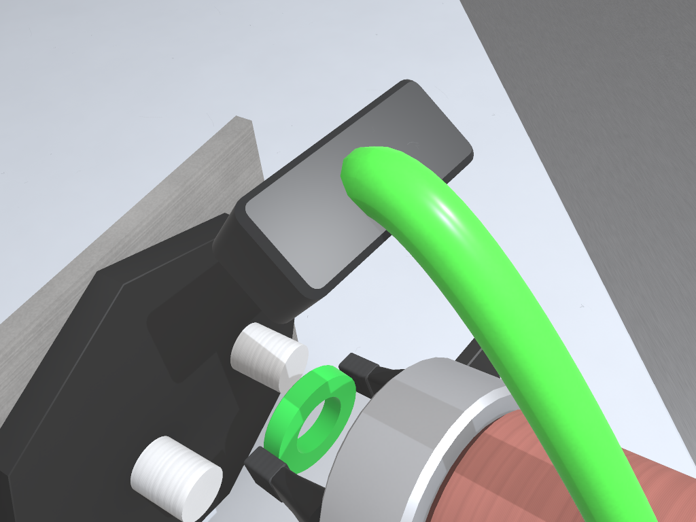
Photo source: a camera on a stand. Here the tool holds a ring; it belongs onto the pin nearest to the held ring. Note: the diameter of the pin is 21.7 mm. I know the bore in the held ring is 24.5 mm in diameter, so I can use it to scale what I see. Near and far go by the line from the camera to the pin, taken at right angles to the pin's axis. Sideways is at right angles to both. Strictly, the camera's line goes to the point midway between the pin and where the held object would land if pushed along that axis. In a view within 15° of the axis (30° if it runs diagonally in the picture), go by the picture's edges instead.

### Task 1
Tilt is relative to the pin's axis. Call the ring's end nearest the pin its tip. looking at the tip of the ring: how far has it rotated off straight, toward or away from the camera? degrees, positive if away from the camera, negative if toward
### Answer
+7°
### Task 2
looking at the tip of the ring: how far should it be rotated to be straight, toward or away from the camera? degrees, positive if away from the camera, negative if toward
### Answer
-7°
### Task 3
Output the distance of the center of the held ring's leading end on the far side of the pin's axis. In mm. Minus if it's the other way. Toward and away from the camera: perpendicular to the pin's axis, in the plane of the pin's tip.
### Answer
-8
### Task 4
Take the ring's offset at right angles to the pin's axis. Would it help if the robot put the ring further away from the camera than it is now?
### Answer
Yes
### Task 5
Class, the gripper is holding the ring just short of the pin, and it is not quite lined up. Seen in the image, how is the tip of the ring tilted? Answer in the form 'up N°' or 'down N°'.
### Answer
up 8°
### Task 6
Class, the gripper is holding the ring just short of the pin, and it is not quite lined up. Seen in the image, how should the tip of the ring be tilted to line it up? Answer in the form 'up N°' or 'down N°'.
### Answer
down 8°
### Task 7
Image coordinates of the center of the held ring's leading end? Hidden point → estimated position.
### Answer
(304, 413)
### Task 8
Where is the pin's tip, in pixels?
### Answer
(294, 369)
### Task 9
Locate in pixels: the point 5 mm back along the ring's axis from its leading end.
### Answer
(313, 420)
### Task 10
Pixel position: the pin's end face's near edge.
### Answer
(285, 364)
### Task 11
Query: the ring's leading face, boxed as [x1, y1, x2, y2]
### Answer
[263, 364, 340, 462]
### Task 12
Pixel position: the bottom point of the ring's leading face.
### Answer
(272, 461)
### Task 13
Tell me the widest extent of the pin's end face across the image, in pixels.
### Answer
54
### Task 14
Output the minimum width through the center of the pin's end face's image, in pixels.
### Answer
20
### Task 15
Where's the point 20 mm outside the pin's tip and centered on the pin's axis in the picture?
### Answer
(335, 389)
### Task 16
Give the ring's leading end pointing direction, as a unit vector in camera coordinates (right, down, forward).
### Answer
[-0.75, -0.41, 0.52]
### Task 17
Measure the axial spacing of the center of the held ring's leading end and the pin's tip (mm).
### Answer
15
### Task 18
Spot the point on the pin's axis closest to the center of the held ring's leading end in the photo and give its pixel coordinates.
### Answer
(325, 385)
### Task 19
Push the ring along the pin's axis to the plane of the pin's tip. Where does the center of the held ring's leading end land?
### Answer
(271, 396)
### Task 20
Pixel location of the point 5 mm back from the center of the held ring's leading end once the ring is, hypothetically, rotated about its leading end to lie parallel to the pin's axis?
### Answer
(315, 419)
